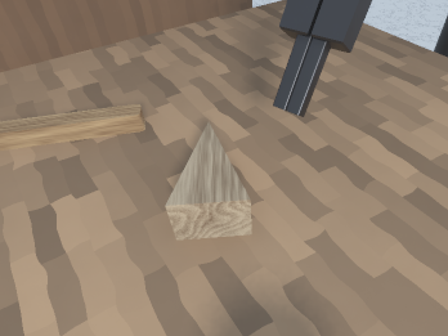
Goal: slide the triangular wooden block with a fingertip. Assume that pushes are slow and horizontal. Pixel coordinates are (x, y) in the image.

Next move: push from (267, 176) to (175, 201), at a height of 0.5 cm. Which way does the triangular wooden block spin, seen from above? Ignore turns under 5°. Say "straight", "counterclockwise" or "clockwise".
counterclockwise
